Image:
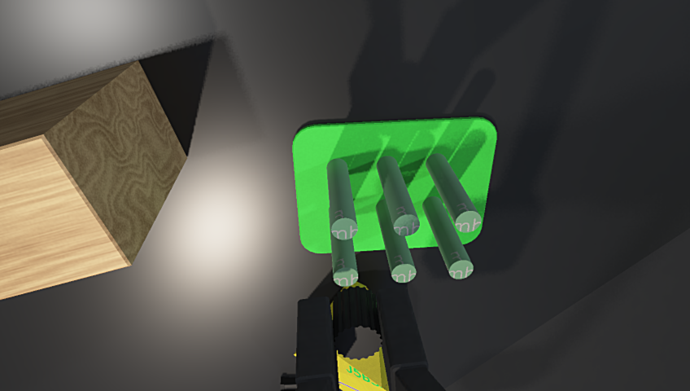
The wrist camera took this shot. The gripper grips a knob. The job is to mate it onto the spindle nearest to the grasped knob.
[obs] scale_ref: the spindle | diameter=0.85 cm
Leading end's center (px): (355, 302)
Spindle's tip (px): (345, 277)
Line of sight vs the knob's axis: 45°
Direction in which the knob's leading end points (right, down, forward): [-0.03, -0.52, 0.86]
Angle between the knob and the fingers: 2°
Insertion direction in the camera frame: [-0.07, -0.51, 0.86]
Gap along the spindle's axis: 13 mm
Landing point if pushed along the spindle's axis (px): (351, 275)
